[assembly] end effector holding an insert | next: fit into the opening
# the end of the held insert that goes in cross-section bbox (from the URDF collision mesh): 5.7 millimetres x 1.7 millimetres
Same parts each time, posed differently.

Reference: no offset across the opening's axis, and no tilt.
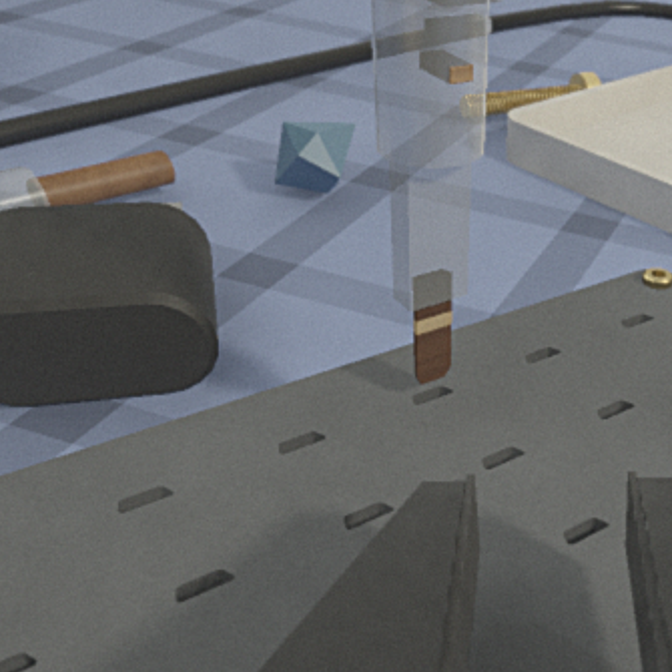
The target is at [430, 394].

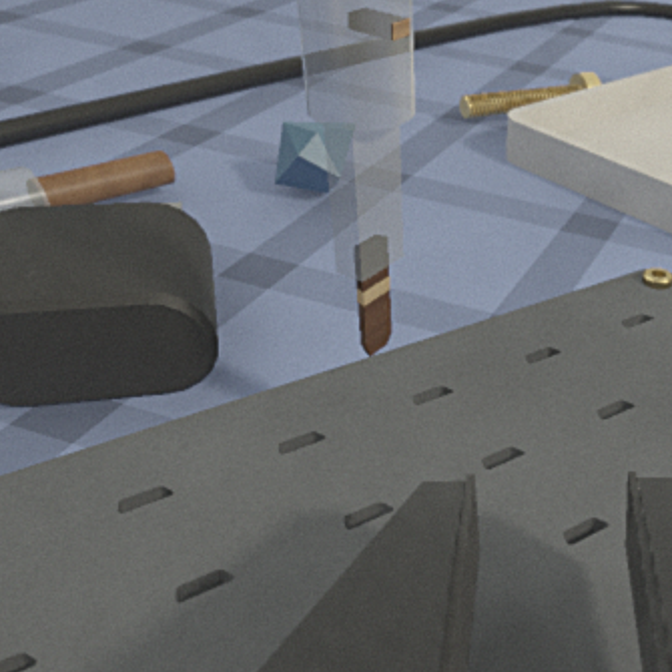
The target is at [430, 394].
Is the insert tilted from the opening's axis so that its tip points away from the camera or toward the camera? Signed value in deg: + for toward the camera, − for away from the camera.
0
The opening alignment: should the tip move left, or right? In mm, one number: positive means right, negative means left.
+7
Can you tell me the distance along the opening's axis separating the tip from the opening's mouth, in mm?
6 mm

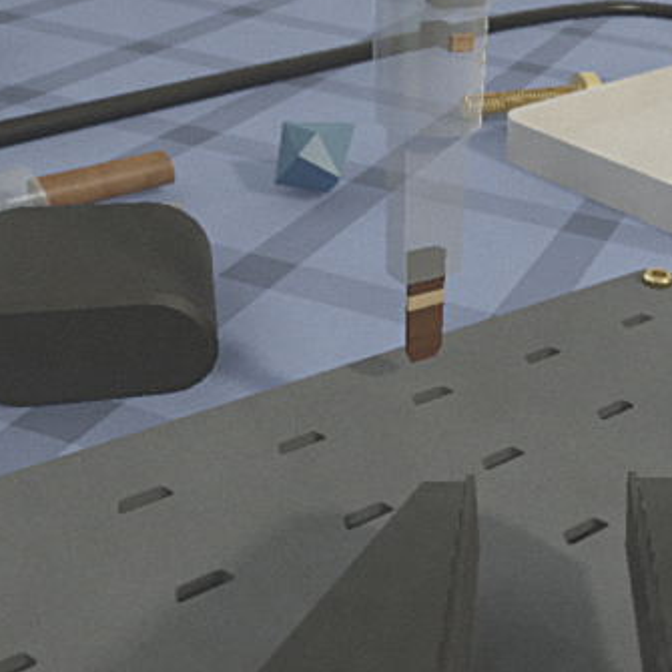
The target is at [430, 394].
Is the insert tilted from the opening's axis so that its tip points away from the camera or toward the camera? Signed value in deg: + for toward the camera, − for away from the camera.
+2
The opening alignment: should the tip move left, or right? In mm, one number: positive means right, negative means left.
+1
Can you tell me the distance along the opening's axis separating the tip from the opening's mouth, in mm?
5 mm

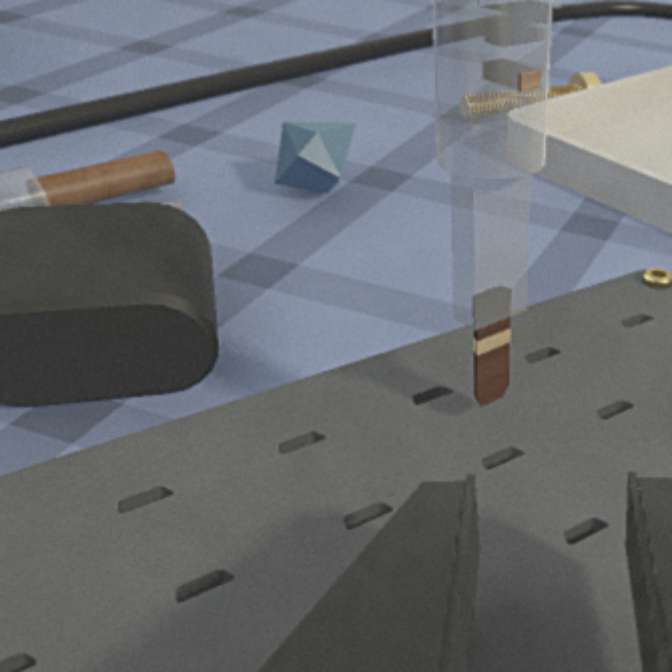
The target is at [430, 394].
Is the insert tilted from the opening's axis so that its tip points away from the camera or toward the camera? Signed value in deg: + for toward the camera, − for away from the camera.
+3
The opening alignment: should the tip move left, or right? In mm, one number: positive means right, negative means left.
-8
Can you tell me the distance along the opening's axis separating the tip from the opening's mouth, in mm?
3 mm

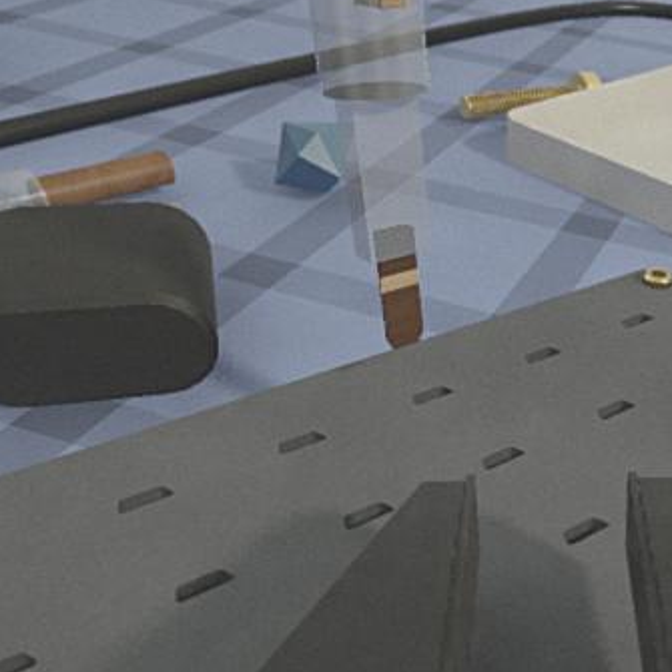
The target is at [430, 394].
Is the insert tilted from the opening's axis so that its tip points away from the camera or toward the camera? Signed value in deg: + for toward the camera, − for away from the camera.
+8
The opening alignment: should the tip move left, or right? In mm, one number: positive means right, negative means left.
+4
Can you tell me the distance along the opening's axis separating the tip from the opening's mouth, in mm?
7 mm

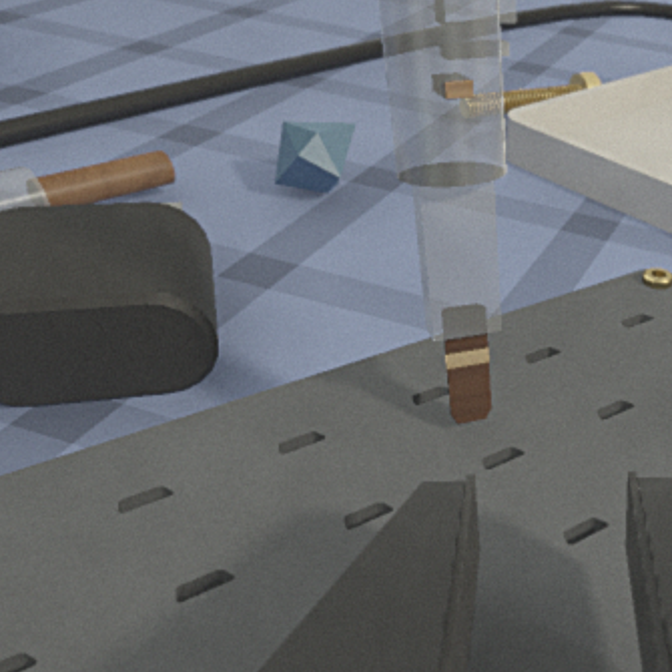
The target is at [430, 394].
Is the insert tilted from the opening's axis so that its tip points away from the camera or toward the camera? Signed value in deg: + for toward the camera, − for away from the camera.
+8
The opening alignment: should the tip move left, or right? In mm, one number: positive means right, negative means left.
-6
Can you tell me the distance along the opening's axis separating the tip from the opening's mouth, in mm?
2 mm

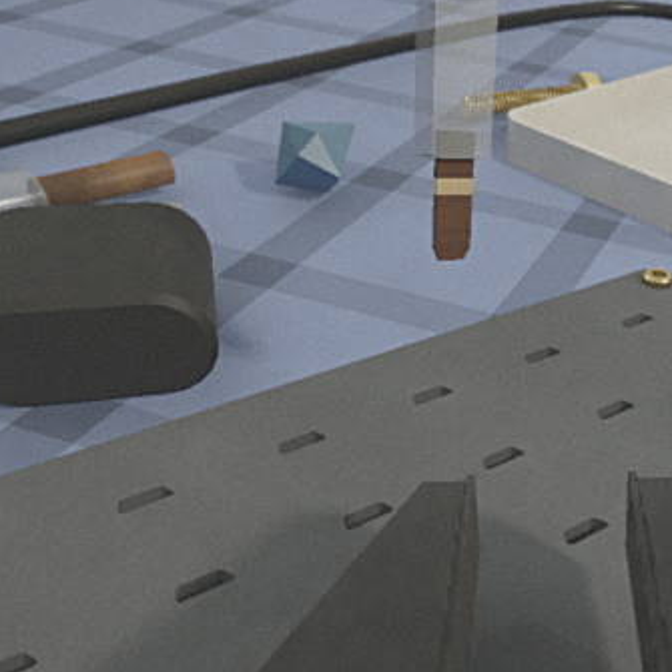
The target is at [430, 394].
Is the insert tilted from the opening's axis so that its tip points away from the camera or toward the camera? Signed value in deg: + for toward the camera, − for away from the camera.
+16
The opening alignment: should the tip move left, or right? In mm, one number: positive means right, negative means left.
-2
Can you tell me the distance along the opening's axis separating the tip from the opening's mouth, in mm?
19 mm

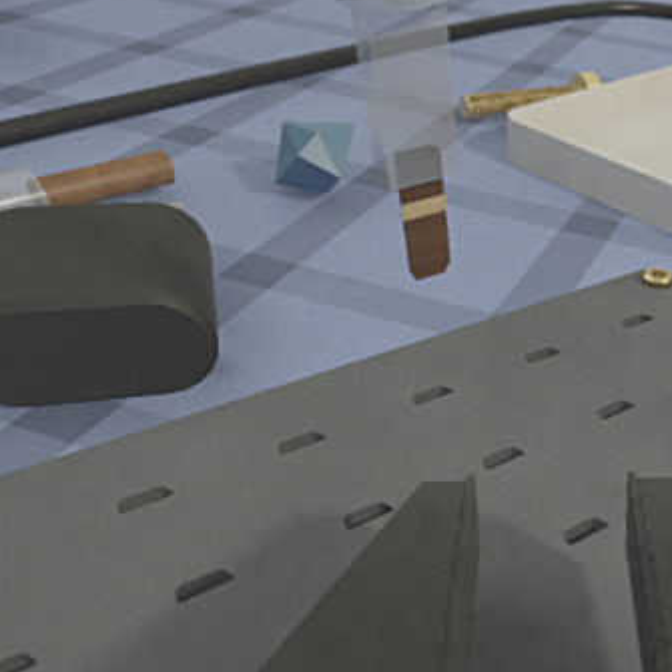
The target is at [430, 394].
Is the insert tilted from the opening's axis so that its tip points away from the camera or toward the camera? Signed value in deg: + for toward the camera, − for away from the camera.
-2
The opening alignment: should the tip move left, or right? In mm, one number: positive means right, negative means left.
0
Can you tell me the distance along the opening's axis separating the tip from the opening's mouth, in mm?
19 mm
